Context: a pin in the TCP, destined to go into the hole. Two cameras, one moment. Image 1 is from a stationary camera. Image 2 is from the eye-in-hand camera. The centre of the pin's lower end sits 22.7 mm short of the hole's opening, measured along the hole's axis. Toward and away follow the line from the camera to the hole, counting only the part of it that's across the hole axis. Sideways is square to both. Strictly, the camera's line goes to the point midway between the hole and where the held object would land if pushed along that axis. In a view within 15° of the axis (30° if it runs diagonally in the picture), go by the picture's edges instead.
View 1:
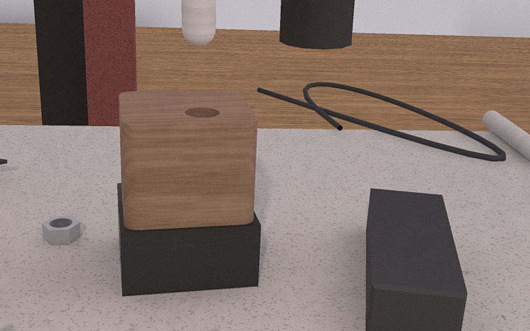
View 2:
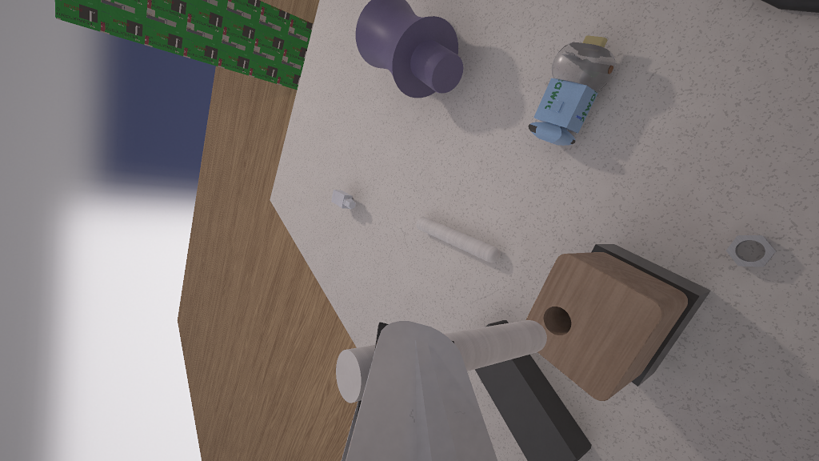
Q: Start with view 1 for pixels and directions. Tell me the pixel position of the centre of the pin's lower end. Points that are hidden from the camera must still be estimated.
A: (199,44)
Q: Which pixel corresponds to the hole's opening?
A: (202,112)
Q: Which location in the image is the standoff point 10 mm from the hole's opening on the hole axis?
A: (202,84)
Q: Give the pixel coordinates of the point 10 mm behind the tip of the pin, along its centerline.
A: (198,15)
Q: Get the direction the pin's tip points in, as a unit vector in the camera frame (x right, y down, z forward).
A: [-0.03, 0.91, 0.41]
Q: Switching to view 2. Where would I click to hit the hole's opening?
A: (557,320)
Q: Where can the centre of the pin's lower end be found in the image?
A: (538,334)
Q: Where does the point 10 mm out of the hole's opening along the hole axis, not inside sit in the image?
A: (545,324)
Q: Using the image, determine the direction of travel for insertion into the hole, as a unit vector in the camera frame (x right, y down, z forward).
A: [0.75, 0.02, 0.66]
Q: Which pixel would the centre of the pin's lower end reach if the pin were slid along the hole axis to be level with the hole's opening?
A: (566,325)
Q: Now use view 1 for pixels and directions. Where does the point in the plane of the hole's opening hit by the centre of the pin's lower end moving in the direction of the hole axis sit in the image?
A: (198,109)
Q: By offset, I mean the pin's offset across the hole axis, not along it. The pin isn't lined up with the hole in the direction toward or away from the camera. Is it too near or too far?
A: Too far
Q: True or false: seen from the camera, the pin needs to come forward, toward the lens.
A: True
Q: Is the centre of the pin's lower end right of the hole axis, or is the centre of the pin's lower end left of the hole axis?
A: left
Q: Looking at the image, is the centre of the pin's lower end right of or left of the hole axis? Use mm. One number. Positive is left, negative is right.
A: +1
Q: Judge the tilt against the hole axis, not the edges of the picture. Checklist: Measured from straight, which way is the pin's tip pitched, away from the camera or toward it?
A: The tip is pitched 3° away from the camera.
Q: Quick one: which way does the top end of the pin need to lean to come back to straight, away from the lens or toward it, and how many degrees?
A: Away from the lens, 3°
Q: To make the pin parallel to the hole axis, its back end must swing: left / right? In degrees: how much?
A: right, 1 degree
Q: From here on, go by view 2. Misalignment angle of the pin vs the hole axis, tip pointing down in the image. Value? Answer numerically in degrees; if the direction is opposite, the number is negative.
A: +3
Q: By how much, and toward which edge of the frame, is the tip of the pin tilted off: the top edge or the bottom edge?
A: 3° toward the bottom edge
